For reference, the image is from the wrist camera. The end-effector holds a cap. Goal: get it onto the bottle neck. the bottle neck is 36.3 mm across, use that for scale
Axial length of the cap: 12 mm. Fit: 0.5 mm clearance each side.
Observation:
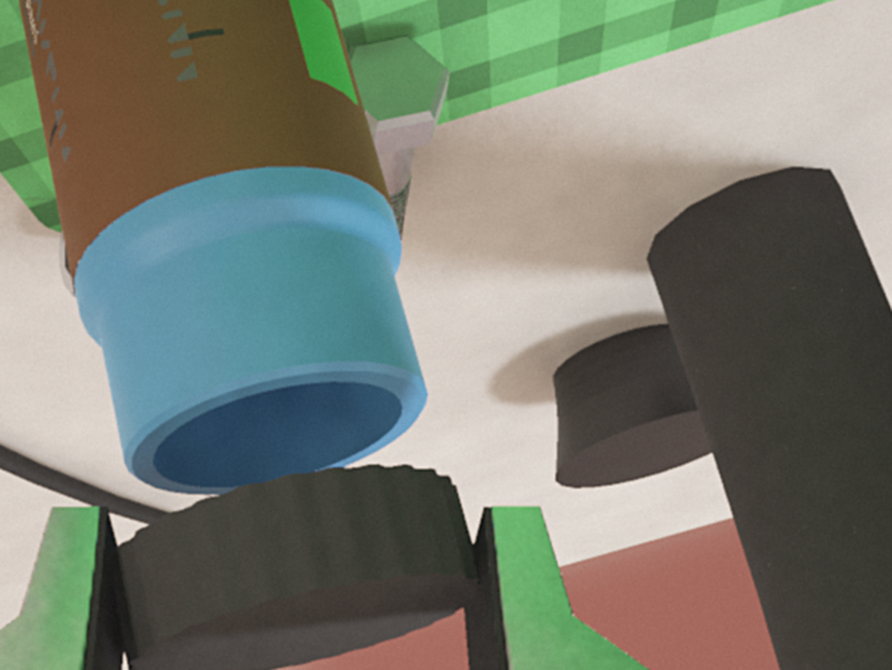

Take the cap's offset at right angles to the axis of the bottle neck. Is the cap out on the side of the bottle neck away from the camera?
Yes
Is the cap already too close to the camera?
No
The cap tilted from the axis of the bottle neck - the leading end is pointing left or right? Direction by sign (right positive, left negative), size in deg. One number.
0.0
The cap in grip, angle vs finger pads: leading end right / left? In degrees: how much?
12.8° left
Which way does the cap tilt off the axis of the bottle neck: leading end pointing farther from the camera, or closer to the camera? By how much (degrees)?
0.1° closer
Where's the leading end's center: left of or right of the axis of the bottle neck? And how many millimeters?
1.9 mm left
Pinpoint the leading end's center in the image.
(284, 533)
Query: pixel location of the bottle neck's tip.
(278, 439)
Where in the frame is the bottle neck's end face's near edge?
(266, 381)
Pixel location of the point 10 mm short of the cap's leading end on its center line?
(303, 616)
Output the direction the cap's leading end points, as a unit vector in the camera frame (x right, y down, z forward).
[-0.22, -0.93, 0.30]
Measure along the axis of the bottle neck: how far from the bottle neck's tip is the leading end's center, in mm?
10.9 mm
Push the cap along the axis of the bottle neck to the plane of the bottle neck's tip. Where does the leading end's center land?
(264, 447)
